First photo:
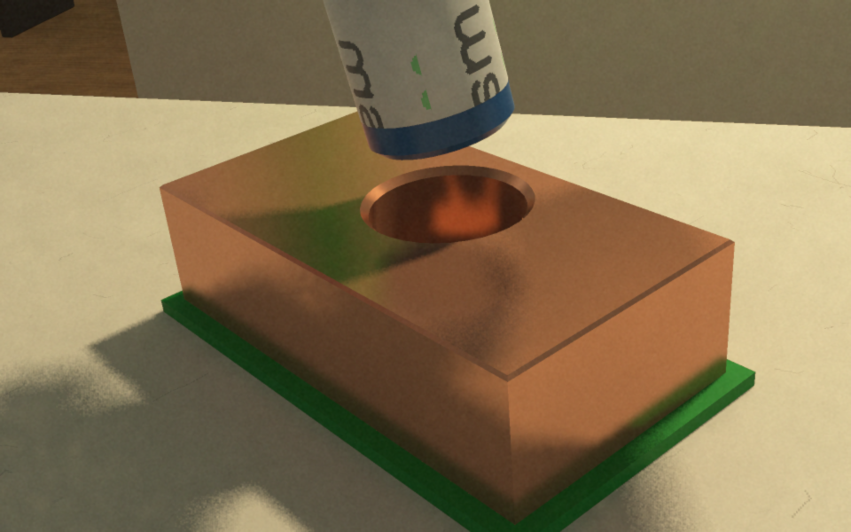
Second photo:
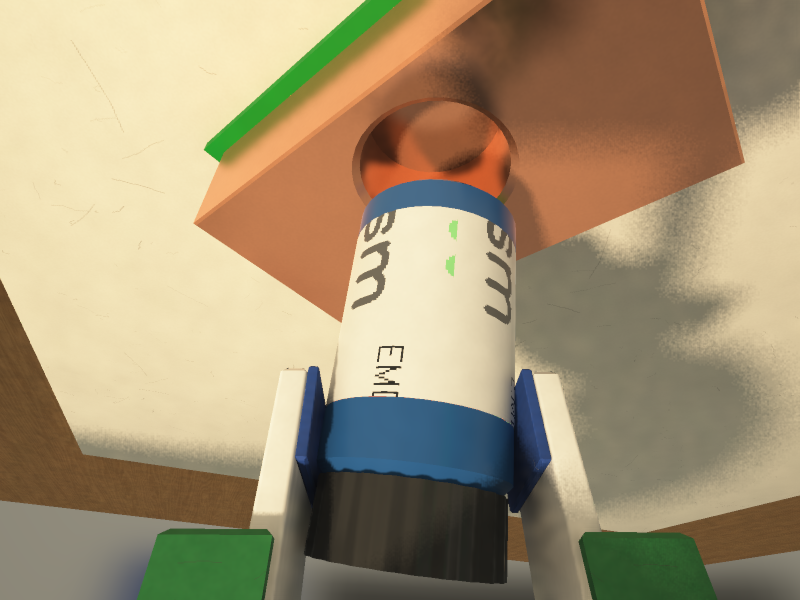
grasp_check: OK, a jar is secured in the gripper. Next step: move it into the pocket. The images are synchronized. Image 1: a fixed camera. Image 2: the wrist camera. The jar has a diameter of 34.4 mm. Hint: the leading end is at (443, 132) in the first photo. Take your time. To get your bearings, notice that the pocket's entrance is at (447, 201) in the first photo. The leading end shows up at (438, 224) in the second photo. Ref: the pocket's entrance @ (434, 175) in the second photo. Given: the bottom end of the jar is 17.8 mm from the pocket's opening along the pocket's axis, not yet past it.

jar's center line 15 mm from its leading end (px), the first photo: (425, 70)
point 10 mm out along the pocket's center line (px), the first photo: (444, 162)
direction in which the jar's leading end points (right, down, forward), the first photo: [0.26, 0.87, 0.41]
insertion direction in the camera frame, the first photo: [0.08, 0.87, 0.49]
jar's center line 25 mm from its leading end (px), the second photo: (428, 324)
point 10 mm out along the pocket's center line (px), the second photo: (434, 202)
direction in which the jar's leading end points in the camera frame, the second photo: [0.12, -0.89, 0.45]
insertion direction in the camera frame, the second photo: [0.04, -0.79, 0.61]
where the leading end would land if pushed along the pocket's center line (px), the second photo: (437, 174)
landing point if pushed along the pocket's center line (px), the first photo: (448, 202)
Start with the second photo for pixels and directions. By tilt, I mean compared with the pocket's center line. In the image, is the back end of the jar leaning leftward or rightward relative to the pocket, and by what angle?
Leftward, 5°
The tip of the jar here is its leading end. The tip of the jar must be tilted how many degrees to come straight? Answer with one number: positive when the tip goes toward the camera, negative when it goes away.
-10°
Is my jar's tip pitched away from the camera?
No.
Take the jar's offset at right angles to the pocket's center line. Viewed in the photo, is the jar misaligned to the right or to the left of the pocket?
Right
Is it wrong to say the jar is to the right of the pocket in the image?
No
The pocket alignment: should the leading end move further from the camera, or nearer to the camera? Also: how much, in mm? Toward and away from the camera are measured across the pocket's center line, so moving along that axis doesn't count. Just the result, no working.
0.3 mm further
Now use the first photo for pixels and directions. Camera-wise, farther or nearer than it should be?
Nearer
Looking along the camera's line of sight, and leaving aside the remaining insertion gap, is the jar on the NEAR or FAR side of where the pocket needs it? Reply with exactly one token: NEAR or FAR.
NEAR
